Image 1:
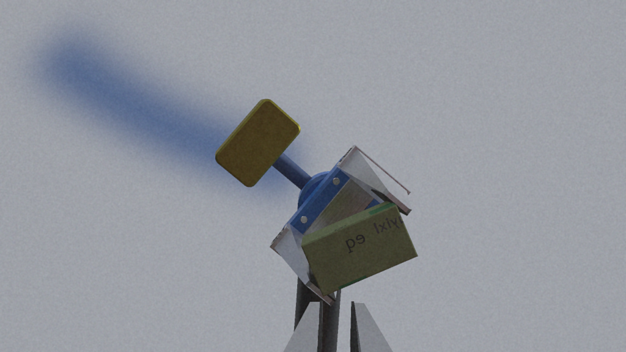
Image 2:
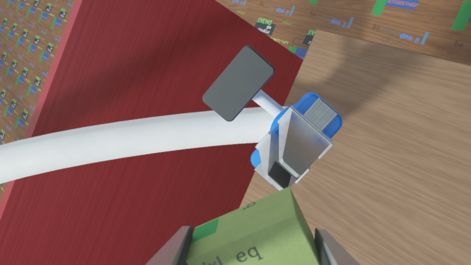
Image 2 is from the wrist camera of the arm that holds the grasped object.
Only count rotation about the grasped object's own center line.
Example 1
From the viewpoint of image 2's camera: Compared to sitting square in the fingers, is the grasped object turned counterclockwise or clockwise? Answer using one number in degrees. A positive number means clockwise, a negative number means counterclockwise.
-26.7

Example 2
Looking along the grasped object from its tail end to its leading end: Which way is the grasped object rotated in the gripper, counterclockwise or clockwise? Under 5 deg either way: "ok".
Counterclockwise
